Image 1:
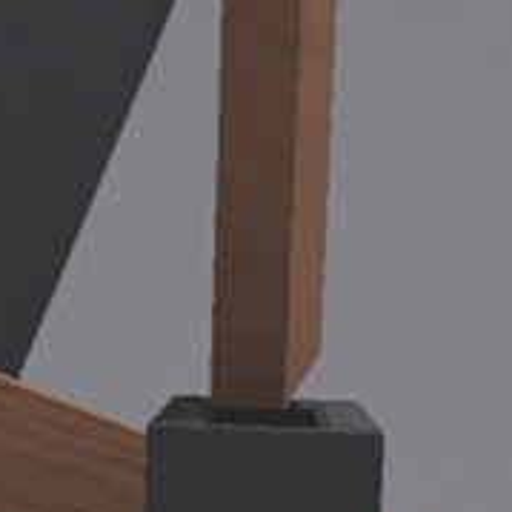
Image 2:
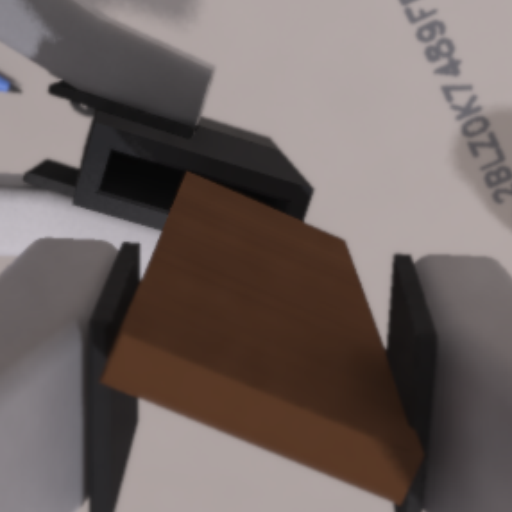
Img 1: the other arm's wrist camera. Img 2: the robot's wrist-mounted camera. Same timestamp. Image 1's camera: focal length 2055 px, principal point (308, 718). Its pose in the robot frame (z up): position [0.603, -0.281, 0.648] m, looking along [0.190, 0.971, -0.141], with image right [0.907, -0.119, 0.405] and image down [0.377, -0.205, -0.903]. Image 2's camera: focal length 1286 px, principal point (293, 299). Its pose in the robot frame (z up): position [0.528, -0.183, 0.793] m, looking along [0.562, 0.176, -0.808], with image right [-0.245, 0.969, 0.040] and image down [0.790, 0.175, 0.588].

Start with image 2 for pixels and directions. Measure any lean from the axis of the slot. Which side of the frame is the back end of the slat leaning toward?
Left
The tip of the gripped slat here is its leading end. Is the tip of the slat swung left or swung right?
It's swung right.
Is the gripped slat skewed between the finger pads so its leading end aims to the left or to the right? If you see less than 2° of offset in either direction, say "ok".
ok
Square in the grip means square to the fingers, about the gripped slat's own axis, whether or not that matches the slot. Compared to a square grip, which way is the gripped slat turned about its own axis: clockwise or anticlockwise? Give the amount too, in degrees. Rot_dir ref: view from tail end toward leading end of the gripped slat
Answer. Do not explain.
Clockwise, 21°
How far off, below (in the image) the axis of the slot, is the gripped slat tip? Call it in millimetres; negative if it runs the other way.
3.0
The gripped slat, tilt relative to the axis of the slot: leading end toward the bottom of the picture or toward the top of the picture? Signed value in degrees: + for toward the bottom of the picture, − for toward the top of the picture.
2
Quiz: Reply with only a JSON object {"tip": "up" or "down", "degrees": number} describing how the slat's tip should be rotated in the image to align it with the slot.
{"tip": "up", "degrees": 2}
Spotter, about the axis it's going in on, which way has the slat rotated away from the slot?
Clockwise
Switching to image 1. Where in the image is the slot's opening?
(266, 411)
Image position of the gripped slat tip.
(269, 380)
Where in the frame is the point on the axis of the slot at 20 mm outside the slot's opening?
(279, 28)
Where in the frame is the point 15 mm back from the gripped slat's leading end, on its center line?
(280, 114)
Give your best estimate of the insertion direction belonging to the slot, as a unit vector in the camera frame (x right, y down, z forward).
[-0.04, 0.98, 0.20]
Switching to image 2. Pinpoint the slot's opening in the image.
(194, 196)
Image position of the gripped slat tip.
(260, 219)
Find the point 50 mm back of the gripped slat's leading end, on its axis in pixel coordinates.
(261, 305)
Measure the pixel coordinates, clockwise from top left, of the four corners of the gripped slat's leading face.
(187, 170), (345, 239), (332, 266), (175, 198)
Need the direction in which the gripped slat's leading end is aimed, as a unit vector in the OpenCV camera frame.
[-0.03, -0.23, 0.97]
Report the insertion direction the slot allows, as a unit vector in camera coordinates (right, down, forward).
[-0.13, -0.25, 0.96]
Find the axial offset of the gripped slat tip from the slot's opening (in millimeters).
1.3 mm
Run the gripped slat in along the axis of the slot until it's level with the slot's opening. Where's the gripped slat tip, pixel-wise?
(259, 217)
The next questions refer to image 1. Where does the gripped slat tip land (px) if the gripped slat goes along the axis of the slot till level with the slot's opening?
(269, 403)
